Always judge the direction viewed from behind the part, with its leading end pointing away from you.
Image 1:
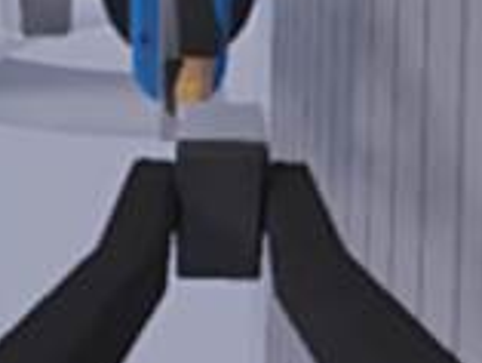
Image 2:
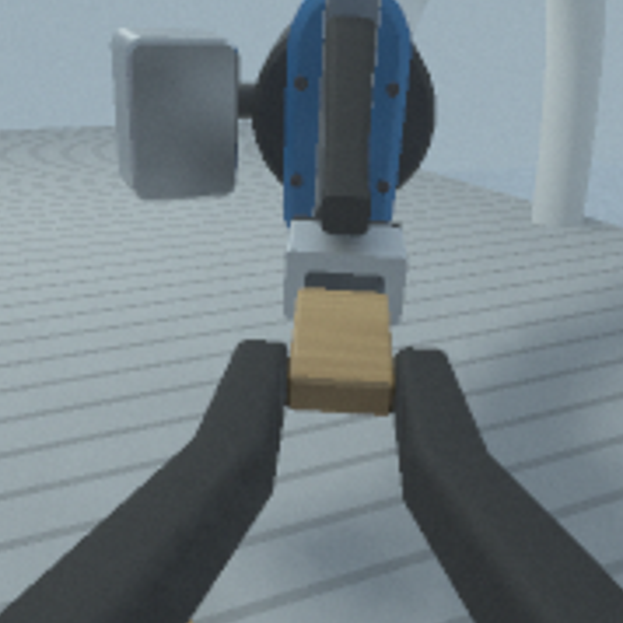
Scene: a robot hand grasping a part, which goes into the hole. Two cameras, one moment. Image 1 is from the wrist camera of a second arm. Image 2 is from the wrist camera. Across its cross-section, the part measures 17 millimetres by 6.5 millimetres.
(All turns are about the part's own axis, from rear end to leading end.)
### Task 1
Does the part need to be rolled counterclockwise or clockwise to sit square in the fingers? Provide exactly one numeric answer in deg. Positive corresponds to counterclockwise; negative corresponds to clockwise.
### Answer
1
